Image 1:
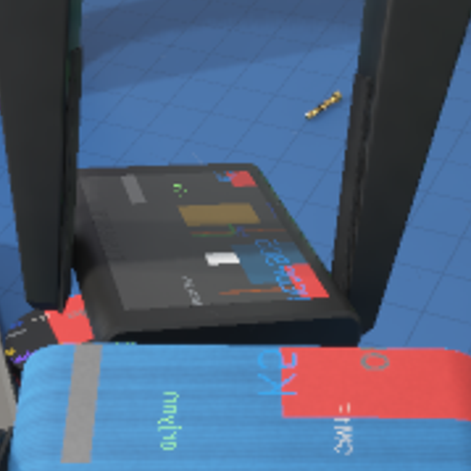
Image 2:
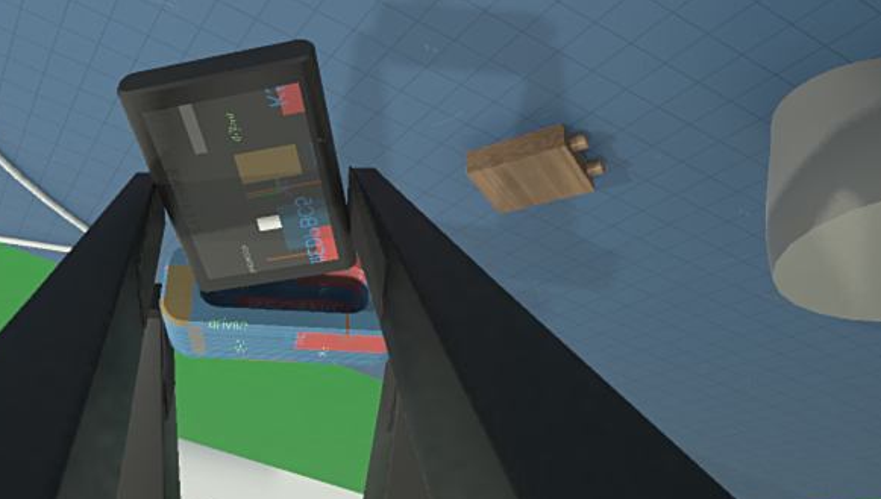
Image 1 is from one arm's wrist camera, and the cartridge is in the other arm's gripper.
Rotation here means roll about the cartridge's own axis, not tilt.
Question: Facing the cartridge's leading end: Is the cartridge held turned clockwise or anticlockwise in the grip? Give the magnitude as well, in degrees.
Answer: Anticlockwise, 2°
